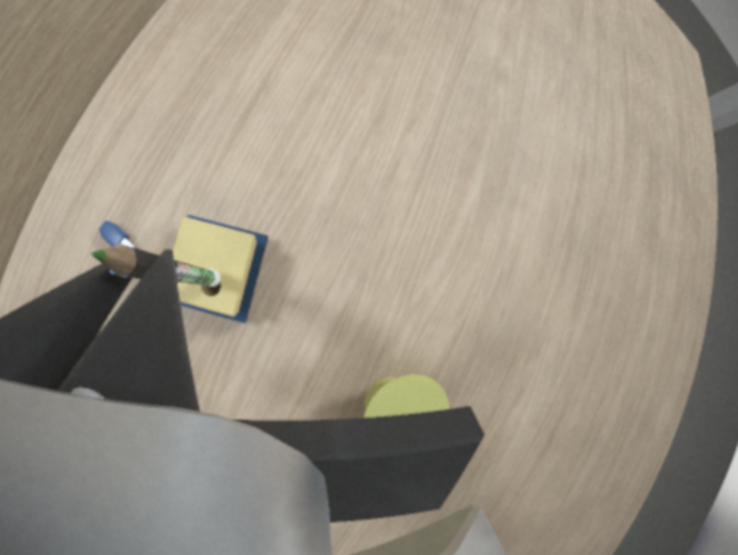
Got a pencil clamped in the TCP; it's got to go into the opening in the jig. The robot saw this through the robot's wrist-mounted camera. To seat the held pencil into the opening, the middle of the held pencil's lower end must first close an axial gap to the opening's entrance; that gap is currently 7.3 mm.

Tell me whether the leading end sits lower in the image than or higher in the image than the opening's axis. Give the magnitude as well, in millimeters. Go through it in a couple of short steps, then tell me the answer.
Leading end at (212, 278), opening at (210, 286)
Gap along the axis ≈ 7.3 mm
Pushed straight in, it lands at (214, 278)
Its miss has a component of 8.3 px toward the top of the picture
Scale that way ≈ 1.83 px/mm
Offset = 8.3 / 1.83 = 4.5 mm
Answer: higher, 4.5 mm
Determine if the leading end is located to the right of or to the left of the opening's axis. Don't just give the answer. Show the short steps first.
Leading end at (212, 278), opening at (210, 286)
Gap along the axis ≈ 7.3 mm
Pushed straight in, it lands at (214, 278)
Its miss has a component of 3.5 px right
Scale that way ≈ 1.8 px/mm
Offset = 3.5 / 1.8 = 1.9 mm
Answer: right
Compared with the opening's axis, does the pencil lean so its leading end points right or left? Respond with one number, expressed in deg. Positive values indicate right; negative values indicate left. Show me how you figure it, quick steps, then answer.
Leading end at (212, 278)
50 mm back along its center line: (188, 273)
If it were straight, that would be at (194, 276)
The difference has a component of 6.0 px left
At about 2.45 px/mm, that's 6.0 / 2.45 = 2.4 mm
Its back end leans asin(2.4 / 50) = 3° that way, so its leading end points right
Answer: 3
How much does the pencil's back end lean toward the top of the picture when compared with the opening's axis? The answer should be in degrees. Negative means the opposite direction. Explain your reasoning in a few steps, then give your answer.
Leading end at (212, 278)
50 mm back along its center line: (188, 273)
If it were straight, that would be at (194, 276)
The difference has a component of 2.7 px toward the top of the picture
At about 2.53 px/mm, that's 2.7 / 2.53 = 1.1 mm
Its back end leans asin(1.1 / 50) = 1° that way, so its leading end points toward the bottom of the picture
Answer: 1
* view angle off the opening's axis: 9°
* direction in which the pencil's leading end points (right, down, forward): [0.00, 0.13, 0.99]
